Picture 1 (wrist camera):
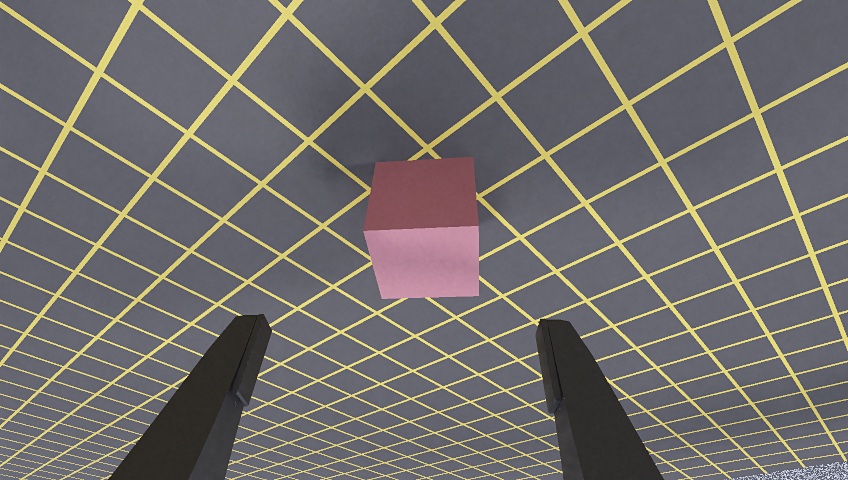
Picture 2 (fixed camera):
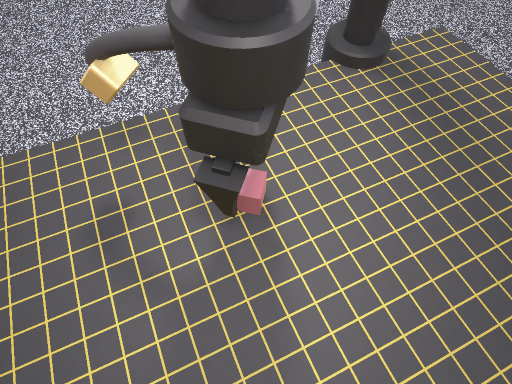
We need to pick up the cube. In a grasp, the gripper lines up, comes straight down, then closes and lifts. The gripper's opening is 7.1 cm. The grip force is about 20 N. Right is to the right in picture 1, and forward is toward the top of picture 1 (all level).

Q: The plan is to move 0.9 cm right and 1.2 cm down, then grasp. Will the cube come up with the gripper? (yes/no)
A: no

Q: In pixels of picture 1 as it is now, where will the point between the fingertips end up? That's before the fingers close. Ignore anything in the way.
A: [437, 288]
